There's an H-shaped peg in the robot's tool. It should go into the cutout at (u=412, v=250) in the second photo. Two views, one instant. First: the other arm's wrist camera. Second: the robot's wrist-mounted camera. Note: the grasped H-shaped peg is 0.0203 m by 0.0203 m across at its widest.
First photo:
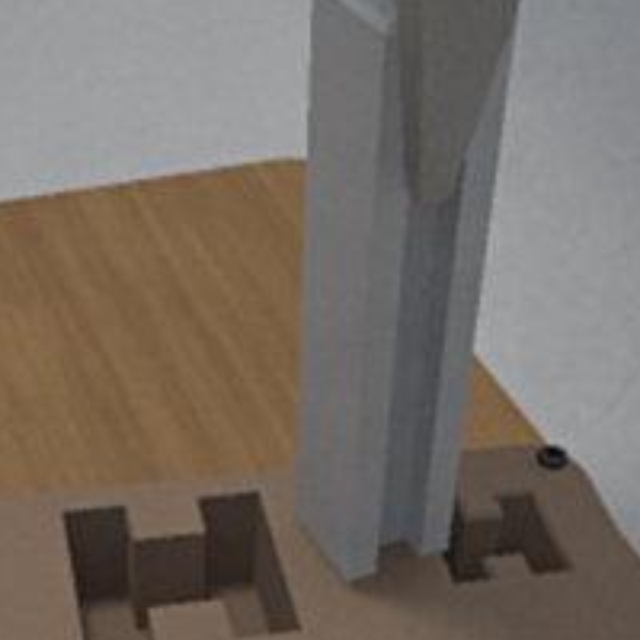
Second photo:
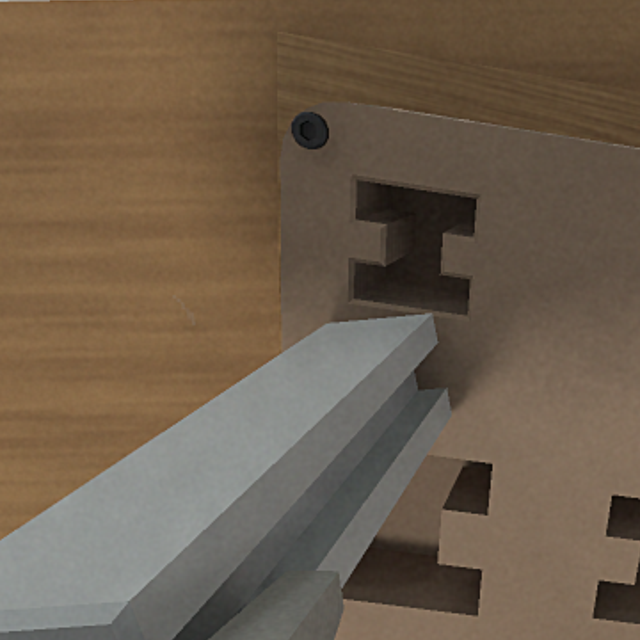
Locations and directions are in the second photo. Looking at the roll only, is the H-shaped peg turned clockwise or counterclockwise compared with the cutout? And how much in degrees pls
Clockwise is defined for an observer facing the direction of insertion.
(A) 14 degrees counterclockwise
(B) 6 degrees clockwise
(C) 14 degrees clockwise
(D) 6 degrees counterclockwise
A
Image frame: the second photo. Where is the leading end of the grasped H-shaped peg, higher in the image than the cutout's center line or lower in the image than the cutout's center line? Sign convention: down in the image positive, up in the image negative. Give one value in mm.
22.3
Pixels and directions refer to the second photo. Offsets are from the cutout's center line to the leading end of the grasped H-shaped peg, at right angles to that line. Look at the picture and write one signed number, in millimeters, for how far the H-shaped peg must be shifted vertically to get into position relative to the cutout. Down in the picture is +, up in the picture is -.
-22.3 mm
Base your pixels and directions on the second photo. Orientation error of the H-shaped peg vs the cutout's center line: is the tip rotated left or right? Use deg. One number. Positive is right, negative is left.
1
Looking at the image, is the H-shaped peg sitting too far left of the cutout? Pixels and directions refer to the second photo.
Yes
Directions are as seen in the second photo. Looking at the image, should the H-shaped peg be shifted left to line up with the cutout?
No
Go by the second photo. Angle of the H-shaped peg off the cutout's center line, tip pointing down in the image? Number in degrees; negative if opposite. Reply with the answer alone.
-1
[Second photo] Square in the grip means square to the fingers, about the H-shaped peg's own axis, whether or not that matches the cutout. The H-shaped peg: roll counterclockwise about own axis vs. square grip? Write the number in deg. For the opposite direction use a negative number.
6
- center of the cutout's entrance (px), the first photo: (493, 533)
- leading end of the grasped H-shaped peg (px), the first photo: (369, 535)
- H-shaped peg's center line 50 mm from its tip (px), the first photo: (388, 297)
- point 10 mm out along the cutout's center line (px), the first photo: (502, 492)
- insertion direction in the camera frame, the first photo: [-0.04, 0.70, 0.71]
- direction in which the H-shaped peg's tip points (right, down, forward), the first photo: [-0.01, 0.71, 0.70]
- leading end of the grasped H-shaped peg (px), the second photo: (392, 368)
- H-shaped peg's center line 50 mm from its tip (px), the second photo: (287, 475)
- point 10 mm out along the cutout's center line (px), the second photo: (398, 258)
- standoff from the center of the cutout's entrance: 0.5 mm
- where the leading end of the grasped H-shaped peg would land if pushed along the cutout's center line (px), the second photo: (393, 367)
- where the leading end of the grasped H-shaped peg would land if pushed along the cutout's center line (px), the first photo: (369, 537)
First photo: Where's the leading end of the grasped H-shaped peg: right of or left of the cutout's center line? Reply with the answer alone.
left
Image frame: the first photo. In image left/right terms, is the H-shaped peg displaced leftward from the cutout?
Yes
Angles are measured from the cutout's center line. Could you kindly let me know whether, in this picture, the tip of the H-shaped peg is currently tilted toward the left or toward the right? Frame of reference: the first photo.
The tip is tilted toward the right.
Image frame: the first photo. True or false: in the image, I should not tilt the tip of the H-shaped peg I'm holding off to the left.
False
